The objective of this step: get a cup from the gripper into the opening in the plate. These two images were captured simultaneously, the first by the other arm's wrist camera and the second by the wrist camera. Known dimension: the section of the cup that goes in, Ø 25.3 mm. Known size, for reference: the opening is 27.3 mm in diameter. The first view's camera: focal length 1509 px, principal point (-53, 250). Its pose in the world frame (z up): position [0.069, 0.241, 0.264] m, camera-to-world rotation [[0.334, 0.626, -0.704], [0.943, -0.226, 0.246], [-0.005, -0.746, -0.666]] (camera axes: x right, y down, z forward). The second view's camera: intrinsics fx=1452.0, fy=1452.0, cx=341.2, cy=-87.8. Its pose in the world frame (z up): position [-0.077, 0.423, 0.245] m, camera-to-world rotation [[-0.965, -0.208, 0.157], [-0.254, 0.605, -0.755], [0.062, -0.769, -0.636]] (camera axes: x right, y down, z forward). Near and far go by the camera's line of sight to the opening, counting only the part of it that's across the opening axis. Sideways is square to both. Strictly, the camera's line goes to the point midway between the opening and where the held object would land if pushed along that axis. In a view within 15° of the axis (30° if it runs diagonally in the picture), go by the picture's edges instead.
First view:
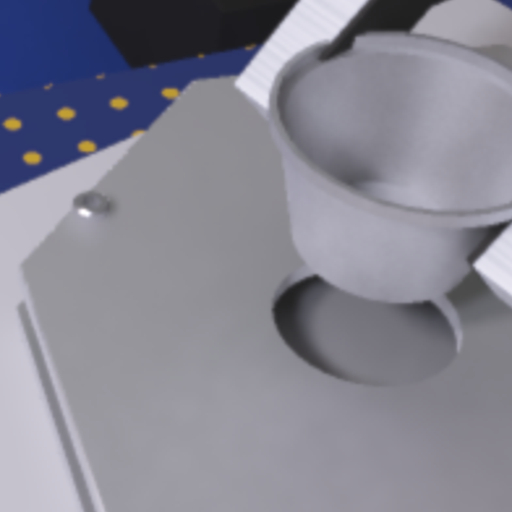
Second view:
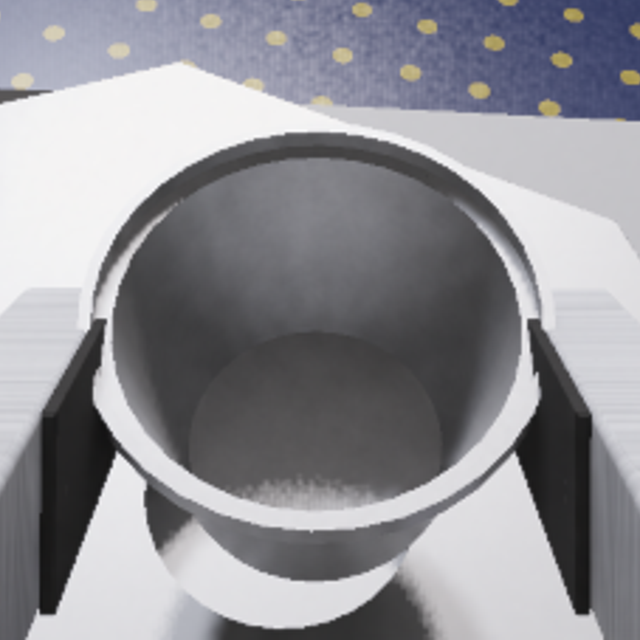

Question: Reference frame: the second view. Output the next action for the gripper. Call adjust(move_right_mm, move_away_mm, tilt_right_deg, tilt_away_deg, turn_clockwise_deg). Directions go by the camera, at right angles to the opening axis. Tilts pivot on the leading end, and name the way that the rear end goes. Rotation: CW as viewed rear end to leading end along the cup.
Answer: adjust(-2.8, 2.4, 3, 0, 0)
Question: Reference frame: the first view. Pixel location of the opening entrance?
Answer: (366, 318)
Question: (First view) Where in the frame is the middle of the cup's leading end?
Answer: (380, 239)
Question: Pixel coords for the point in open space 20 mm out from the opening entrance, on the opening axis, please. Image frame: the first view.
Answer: (392, 214)
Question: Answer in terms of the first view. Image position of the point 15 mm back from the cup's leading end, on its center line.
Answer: (404, 159)
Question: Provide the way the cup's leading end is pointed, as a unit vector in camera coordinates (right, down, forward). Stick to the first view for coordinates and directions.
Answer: [-0.02, 0.72, 0.69]
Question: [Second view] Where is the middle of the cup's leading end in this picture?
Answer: (315, 446)
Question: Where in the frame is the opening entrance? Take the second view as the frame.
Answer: (282, 488)
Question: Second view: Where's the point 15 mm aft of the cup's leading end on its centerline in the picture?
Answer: (316, 353)
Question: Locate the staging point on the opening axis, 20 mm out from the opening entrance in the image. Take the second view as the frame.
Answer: (291, 373)
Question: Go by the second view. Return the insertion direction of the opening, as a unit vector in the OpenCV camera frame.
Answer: [-0.06, 0.77, 0.64]
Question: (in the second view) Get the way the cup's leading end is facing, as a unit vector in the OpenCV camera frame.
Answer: [-0.02, 0.77, 0.64]
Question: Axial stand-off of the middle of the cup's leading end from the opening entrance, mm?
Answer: 12.2 mm
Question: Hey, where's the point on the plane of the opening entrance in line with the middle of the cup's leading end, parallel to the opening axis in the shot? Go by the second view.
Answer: (309, 513)
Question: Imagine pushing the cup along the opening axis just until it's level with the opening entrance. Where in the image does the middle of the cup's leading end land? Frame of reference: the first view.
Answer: (365, 301)
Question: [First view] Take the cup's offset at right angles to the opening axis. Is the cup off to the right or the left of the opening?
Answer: It's off to the left.
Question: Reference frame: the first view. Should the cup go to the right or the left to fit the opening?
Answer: It should go to the right.
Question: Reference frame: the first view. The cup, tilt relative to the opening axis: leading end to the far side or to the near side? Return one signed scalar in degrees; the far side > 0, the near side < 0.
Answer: 1
